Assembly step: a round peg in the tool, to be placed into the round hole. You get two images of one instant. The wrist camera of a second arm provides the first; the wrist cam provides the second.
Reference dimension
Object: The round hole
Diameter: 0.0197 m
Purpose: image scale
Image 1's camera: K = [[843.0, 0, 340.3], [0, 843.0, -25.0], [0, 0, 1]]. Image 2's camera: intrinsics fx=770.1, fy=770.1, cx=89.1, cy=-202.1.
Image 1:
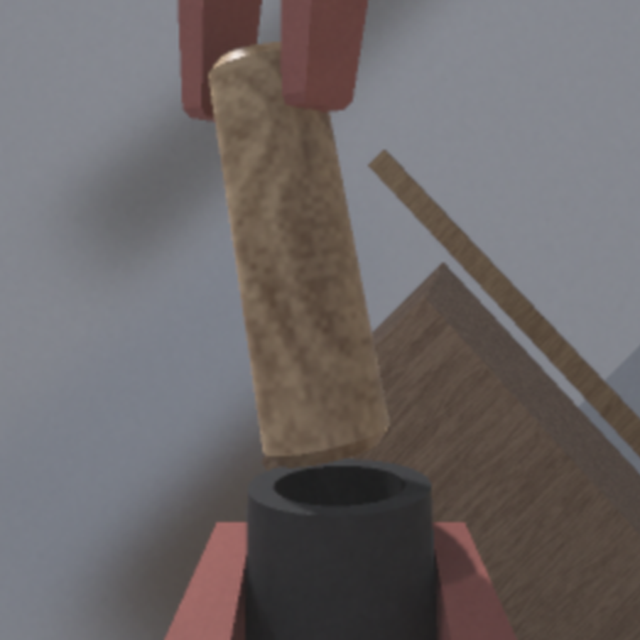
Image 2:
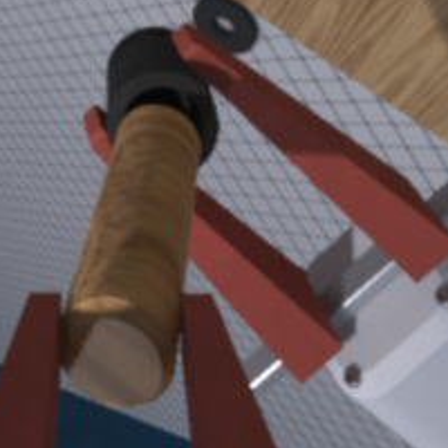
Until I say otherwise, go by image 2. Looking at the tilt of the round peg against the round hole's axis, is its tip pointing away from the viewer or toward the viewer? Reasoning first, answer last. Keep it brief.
If it were straight, the round peg would be seen about 28° from end-on
It's seen about 32° from end-on
Its rear end leans 32 - 28 = 4° away from the viewer, so its tip points toward the viewer
Answer: toward
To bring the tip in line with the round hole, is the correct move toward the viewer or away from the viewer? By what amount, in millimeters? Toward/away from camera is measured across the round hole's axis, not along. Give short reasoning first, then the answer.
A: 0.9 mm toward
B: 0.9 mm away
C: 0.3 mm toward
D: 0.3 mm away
Image 2: tip at [159, 139], round hole at [162, 126]
Image 1: tip at [329, 452], round hole at [339, 484]
Let g be the gap along the axis, d the offset away from image 2's camera, and s the offset to the right in image 2
s ≈ -1.2 mm
In image 2 it looks 2.7 mm out along the axis: 0.45 g + 0.89 d + 0.01 s = 2.7
In image 1 it looks 4.1 mm out along the axis: 0.96 g - 0.21 d - 0.15 s = 4.1
Solving: g = 4.3 mm, d = 0.9 mm
Answer: A
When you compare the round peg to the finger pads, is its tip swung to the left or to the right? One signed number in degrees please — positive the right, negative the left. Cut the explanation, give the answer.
10
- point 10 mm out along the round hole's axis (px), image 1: [338, 410]
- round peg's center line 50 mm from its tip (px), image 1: [274, 125]
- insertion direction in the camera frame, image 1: [0.01, 0.96, -0.27]
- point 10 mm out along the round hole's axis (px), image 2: [165, 147]
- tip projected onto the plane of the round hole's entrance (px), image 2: [158, 130]
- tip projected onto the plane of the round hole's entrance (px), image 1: [329, 484]
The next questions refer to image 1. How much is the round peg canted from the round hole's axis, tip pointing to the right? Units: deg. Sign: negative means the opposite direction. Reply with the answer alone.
10
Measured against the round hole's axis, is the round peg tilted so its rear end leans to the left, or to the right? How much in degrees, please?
left, 10°
